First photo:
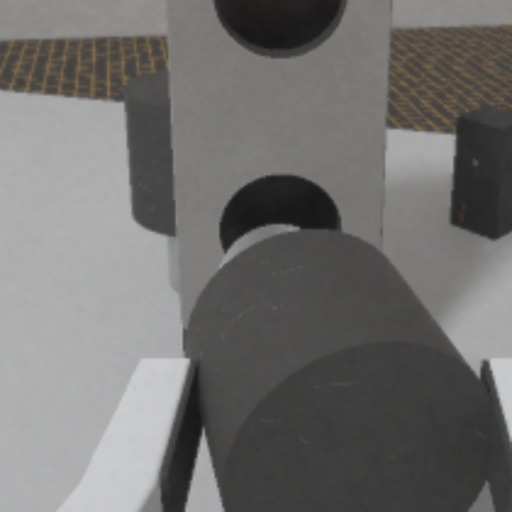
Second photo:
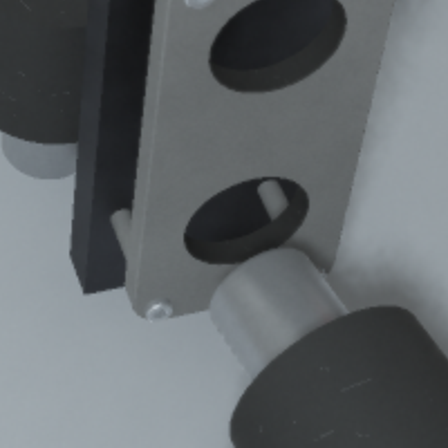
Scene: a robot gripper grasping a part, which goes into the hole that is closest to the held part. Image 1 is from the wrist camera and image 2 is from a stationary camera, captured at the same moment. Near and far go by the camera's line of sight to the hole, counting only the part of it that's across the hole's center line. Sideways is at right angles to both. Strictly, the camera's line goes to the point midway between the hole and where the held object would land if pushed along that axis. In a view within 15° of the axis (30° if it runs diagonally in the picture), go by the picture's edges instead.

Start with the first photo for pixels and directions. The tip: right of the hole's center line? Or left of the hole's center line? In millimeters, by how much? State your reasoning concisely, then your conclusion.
Tip at [272, 273], hole at [280, 231]
Gap along the axis ≈ 13.2 mm
Pushed straight in, it lands at [270, 245]
Its miss has a component of 12.2 px left
Scale that way ≈ 4.56 px/mm
Offset = 12.2 / 4.56 = 2.7 mm
=> left, 2.7 mm
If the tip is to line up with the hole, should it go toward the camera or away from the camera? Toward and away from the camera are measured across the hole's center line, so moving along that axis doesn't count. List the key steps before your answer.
The first photo: tip at [272, 273], hole at [280, 231]
The second photo: tip at [257, 286], hole at [246, 221]
Let g be the gap along the axis, d the offset away from the first photo's camera, and s the offset to the right in the first photo
s ≈ -2.7 mm
In the first photo it looks 8.4 mm out along the axis: 0.42 g + 0.91 d + 0.01 s = 8.4
In the second photo it looks 12.2 mm out along the axis: 0.83 g + 0.54 d + 0.16 s = 12.2
Solving: g = 13.1 mm, d = 3.2 mm
=> toward
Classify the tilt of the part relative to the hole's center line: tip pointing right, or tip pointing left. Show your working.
Tip at [272, 273]
50 mm back along its center line: [341, 417]
If it were straight, that would be at [283, 422]
The difference has a component of 58.3 px right
At about 6.38 px/mm, that's 58.3 / 6.38 = 9.1 mm
Its back end leans asin(9.1 / 50) = 10° that way, so its tip points left
=> left
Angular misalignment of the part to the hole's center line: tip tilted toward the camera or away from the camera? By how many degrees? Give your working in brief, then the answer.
If it were straight, the part would be seen about 28° from end-on
It's seen about 30° from end-on
Its back end leans 30 - 28 = 2° away from the camera, so its tip points toward the camera
=> toward, 2°
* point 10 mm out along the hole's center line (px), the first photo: [283, 251]
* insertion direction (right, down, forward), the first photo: [-0.10, -0.36, 0.93]
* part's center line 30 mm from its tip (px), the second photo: [341, 405]
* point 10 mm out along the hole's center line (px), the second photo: [264, 260]
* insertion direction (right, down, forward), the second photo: [-0.25, -0.65, 0.72]
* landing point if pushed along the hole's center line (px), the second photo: [233, 234]
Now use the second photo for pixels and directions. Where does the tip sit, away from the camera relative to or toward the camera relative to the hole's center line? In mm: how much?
away, 2.3 mm
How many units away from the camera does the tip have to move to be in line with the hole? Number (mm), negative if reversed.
-2.3
